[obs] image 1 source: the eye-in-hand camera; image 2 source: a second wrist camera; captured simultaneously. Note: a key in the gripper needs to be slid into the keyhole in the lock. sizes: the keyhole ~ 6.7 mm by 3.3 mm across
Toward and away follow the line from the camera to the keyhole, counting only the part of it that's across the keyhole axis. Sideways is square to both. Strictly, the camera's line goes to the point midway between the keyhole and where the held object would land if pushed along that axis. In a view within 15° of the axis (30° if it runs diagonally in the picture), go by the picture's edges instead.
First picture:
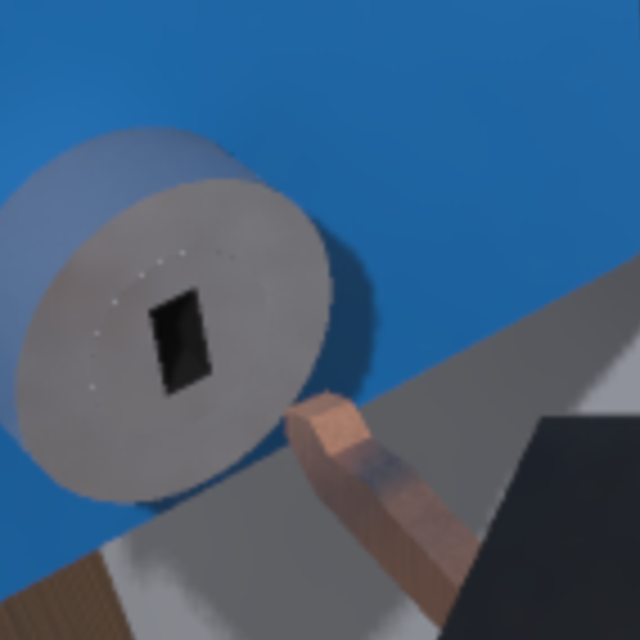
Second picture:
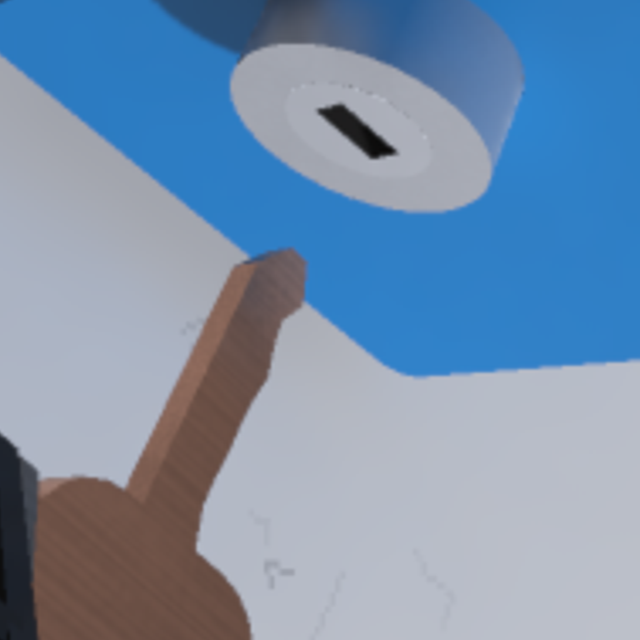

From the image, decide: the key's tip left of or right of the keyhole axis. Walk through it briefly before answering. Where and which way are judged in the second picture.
Tip at (287, 257), keyhole at (357, 131)
Gap along the axis ≈ 11.4 mm
Pushed straight in, it lands at (339, 135)
Its miss has a component of 15.1 px left
Scale that way ≈ 12.87 px/mm
Offset = 15.1 / 12.87 = 1.2 mm
So: left
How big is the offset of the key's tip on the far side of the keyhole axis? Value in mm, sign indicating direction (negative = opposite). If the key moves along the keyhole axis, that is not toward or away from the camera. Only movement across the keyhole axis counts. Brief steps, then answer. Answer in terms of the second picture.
The second picture: tip at (287, 257), keyhole at (357, 131)
The first picture: tip at (306, 413), keyhole at (180, 341)
Let g be the gap along the axis, d the offset away from the second picture's camera, and s the offset to the right in the second picture
s ≈ -1.2 mm
In the second picture it looks 10.8 mm out along the axis: 0.87 g + 0.49 d = 10.8
In the first picture it looks -1.8 mm across the axis (down is positive): -1.0 d + 0.07 s = -1.8
Solving: g = 11.4 mm, d = 1.7 mm
So: +1.7
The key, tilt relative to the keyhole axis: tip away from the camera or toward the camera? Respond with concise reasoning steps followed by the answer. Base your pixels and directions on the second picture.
If it were straight, the key would be seen about 65° from end-on
It's seen about 62° from end-on
Its back end leans 65 - 62 = 3° toward the camera, so its tip points away from the camera
So: away
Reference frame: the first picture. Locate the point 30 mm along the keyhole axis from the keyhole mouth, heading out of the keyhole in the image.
(459, 596)
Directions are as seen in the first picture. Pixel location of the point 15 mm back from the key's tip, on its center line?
(445, 560)
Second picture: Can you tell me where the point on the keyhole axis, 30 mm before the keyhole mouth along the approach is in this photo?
(208, 483)
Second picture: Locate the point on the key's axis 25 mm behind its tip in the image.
(145, 560)
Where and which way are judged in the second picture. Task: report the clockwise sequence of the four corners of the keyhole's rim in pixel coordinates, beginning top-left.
(314, 109), (342, 102), (400, 153), (372, 159)
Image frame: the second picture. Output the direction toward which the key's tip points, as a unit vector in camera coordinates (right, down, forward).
[0.42, -0.68, 0.60]
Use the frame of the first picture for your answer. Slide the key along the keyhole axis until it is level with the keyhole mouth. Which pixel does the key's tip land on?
(210, 328)
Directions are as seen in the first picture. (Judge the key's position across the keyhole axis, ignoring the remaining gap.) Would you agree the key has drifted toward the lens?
No
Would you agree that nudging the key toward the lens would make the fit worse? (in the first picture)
No
